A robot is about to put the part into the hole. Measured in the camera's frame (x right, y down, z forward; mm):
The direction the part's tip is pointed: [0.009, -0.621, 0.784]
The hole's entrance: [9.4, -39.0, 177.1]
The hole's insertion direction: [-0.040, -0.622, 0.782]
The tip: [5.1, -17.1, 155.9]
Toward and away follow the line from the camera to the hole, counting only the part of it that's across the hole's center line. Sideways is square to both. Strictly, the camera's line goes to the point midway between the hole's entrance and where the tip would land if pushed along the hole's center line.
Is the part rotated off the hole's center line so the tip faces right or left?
Right
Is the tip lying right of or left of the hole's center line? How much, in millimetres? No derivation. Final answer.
Left, 6.1 mm
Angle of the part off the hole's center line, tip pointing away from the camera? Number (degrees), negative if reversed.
1
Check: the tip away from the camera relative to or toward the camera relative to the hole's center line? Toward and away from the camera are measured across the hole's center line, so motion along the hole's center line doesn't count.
Away
